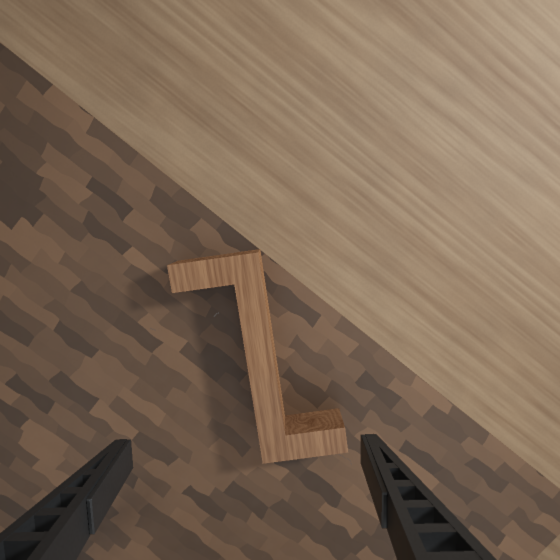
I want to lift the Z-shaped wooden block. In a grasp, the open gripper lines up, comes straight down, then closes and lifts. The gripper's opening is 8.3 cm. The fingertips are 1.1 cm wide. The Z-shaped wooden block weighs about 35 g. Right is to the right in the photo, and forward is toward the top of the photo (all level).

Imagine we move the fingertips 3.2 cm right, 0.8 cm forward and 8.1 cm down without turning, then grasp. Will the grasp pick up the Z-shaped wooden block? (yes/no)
yes

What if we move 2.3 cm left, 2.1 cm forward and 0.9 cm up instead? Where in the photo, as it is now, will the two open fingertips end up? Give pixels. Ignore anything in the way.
(54, 410) and (299, 404)

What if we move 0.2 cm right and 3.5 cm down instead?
(163, 410) and (350, 406)
